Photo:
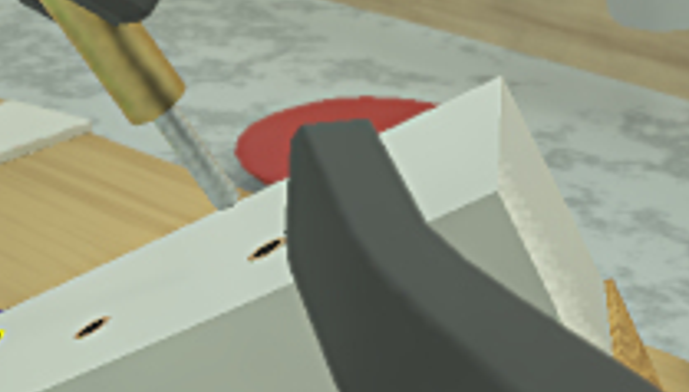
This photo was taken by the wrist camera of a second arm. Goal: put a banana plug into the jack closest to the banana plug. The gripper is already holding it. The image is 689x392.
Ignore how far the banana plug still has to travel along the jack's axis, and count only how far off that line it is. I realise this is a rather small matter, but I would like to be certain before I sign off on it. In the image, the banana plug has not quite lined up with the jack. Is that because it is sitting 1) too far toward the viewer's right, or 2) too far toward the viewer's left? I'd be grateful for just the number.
2
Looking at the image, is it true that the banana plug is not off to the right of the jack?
Yes
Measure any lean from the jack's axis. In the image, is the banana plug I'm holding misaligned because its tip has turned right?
Yes
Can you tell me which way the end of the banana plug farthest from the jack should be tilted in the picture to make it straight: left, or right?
Right
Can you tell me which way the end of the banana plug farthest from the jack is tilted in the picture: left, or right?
Left
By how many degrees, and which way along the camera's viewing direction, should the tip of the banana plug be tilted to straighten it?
11° toward the camera
